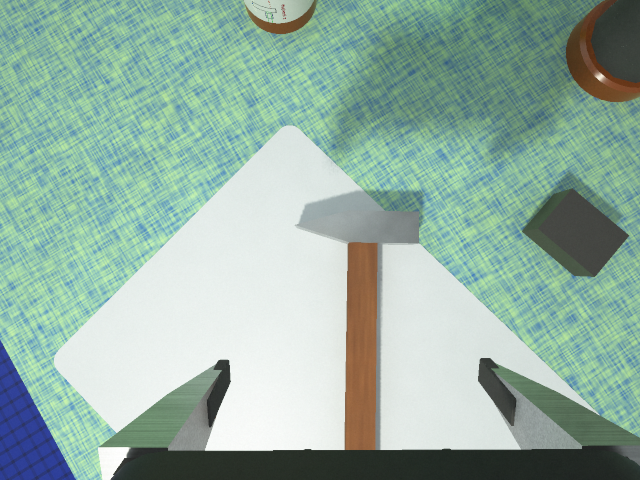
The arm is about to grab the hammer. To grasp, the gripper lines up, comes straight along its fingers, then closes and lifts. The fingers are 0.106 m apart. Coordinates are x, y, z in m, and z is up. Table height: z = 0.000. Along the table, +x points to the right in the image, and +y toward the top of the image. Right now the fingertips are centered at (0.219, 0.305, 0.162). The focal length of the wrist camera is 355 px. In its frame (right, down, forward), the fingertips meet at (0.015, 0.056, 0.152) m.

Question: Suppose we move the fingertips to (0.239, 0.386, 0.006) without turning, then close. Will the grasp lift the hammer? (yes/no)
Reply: no

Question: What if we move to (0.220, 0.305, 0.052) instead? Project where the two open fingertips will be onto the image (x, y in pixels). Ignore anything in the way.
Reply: (270, 326) and (413, 325)

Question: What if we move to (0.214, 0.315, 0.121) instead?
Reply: (240, 330) and (434, 329)
